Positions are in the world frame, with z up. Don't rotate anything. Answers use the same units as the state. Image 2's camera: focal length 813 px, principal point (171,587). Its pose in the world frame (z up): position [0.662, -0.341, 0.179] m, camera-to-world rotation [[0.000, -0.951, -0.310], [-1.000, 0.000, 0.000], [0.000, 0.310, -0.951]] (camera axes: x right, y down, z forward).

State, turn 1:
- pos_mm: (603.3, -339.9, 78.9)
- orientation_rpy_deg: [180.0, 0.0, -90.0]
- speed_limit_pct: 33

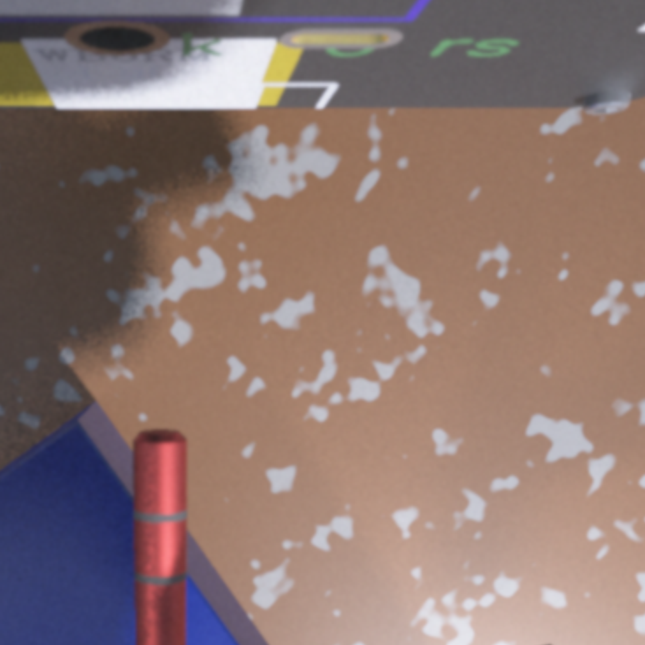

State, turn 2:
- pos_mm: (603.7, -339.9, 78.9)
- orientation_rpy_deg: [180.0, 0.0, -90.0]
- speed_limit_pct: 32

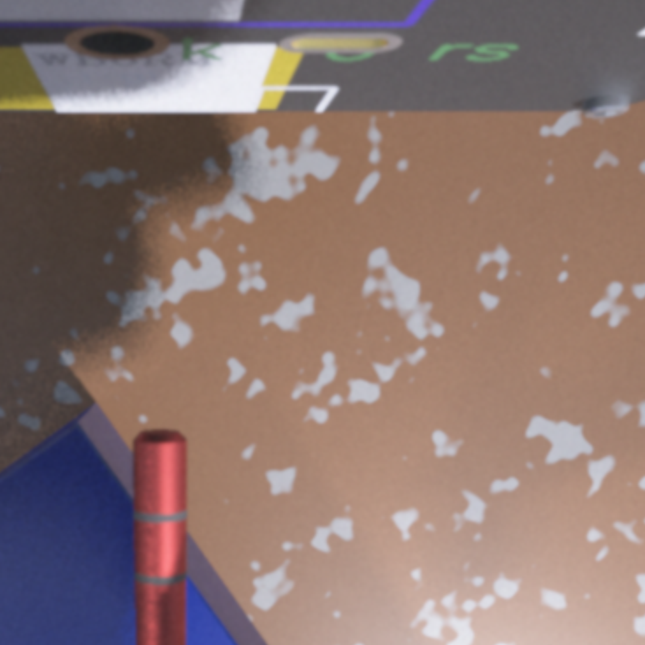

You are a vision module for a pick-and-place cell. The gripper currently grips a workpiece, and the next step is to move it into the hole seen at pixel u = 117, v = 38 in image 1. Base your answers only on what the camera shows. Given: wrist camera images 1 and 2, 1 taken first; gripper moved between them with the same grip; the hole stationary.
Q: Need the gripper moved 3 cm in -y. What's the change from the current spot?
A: (0.0, -30.0, 0.0)

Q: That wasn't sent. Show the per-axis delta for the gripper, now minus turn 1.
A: (0.4, 0.0, 0.0)
